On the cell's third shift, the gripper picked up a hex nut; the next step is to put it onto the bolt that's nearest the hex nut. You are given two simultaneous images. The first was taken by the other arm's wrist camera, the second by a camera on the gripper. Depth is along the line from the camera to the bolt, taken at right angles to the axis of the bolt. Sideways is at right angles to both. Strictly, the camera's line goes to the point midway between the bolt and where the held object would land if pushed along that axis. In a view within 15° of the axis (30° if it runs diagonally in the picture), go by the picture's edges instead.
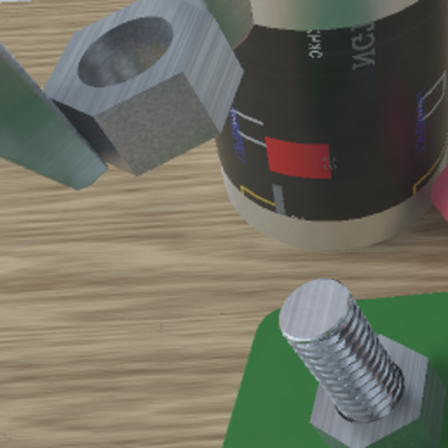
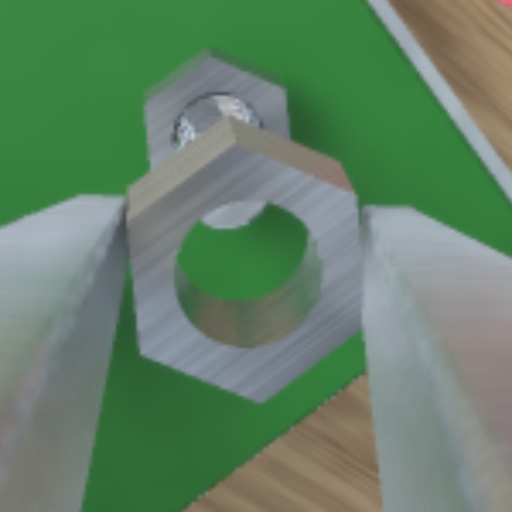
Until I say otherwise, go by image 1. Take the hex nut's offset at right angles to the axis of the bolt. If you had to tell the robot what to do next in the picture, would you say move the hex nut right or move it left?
I'd say move it right.
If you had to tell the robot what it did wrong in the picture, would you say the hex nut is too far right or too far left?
I'd say it's too far left.
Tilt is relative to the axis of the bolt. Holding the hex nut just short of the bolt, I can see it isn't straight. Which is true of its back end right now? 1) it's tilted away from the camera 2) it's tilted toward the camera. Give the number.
2
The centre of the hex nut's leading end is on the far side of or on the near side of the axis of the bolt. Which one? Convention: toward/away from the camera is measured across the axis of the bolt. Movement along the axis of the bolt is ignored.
Far side
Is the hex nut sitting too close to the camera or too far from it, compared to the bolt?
Too far
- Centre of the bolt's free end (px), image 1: (313, 307)
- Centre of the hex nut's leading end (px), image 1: (165, 113)
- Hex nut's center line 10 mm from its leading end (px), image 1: (126, 52)
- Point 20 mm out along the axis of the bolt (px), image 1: (254, 220)
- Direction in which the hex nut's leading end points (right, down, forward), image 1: [0.30, 0.65, 0.70]
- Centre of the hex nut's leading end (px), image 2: (240, 233)
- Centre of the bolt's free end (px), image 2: (225, 180)
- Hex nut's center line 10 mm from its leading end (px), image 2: (248, 273)
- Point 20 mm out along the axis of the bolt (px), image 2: (233, 228)
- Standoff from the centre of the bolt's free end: 38.5 mm
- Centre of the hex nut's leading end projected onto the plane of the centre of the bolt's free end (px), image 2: (223, 139)
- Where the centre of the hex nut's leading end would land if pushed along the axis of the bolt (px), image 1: (292, 296)
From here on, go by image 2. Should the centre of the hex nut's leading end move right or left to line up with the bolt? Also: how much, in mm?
0.3 mm right
